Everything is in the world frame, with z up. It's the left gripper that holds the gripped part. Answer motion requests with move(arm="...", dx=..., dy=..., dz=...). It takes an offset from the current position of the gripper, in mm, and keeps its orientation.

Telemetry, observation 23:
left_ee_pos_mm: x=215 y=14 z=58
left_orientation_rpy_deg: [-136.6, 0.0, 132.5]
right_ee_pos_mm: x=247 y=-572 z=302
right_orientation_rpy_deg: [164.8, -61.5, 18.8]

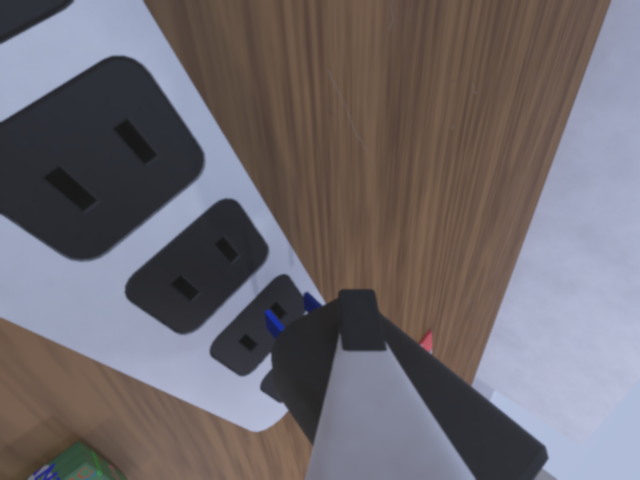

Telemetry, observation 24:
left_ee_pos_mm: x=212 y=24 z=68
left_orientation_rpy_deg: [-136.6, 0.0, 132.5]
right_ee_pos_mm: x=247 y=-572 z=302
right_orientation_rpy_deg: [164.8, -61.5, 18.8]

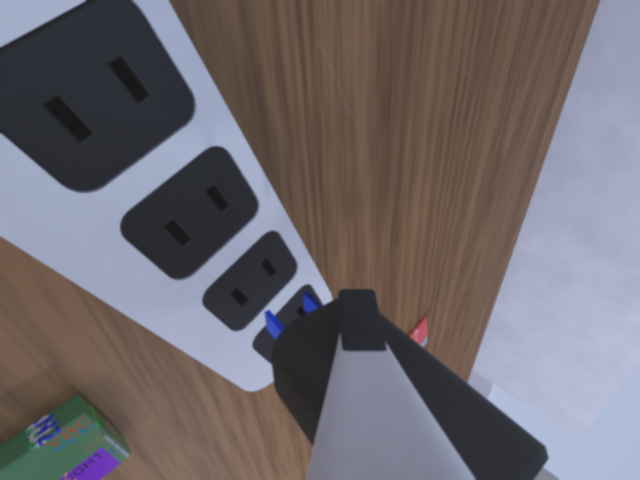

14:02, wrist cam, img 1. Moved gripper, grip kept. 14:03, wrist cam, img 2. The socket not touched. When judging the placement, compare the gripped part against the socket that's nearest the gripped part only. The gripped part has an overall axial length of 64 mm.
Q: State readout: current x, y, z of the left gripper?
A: x=212 y=24 z=68

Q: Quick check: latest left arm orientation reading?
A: [-136.6, 0.0, 132.5]

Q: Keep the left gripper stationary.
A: move(arm="left", dx=0, dy=0, dz=0)

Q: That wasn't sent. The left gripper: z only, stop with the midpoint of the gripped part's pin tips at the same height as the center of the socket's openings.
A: move(arm="left", dx=0, dy=0, dz=-15)
